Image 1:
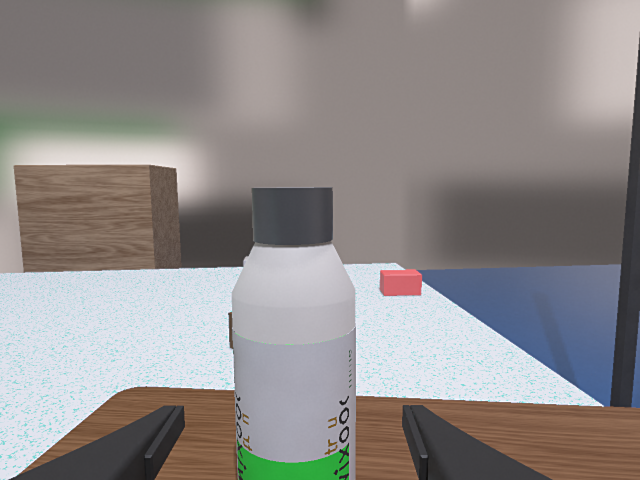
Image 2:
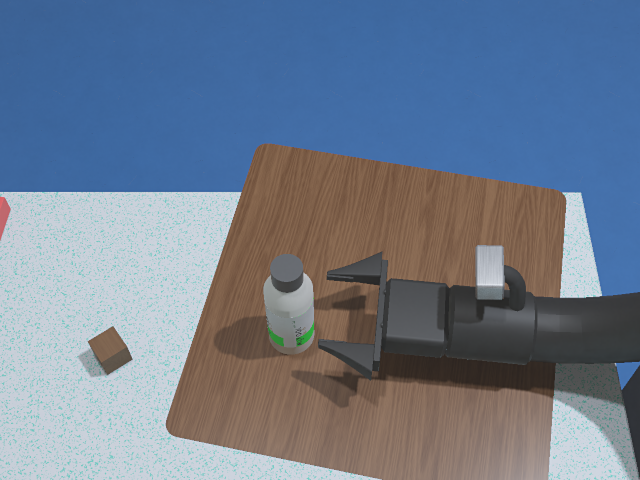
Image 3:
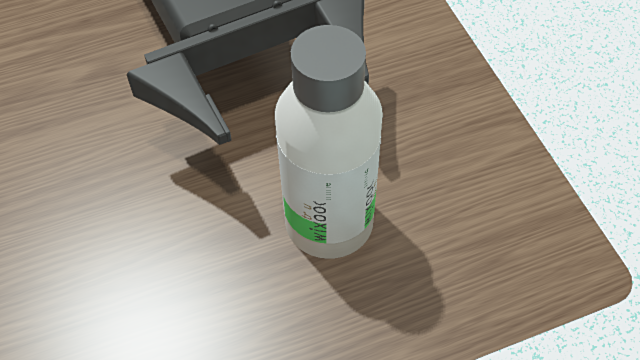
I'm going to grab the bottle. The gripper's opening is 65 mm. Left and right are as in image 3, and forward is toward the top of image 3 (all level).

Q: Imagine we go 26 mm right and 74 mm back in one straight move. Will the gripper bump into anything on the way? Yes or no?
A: Yes
